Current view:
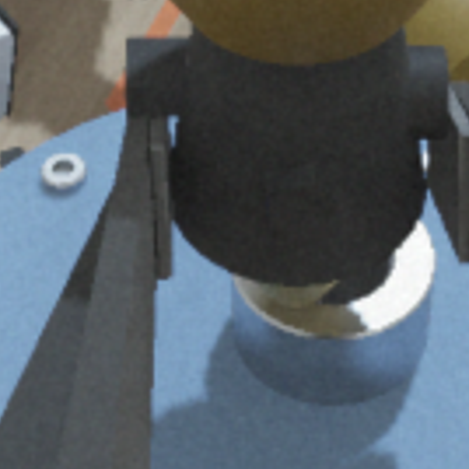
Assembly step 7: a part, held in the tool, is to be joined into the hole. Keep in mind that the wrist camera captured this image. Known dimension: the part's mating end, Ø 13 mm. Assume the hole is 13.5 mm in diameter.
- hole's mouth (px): (332, 254)
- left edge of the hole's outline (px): (274, 253)
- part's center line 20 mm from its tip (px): (296, 162)
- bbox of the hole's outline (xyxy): [274, 211, 390, 300]
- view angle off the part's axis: 39°
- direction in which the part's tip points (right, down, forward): [0.01, 0.70, 0.72]
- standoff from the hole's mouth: 1 mm
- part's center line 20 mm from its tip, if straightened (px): (296, 162)
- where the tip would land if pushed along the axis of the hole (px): (295, 287)
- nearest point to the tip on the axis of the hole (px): (332, 250)

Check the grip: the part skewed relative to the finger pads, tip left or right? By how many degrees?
0°

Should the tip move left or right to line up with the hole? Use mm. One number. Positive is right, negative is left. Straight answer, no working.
4

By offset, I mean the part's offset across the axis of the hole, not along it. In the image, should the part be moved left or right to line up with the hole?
Right

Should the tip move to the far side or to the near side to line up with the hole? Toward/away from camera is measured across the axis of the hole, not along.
far side

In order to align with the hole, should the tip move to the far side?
yes
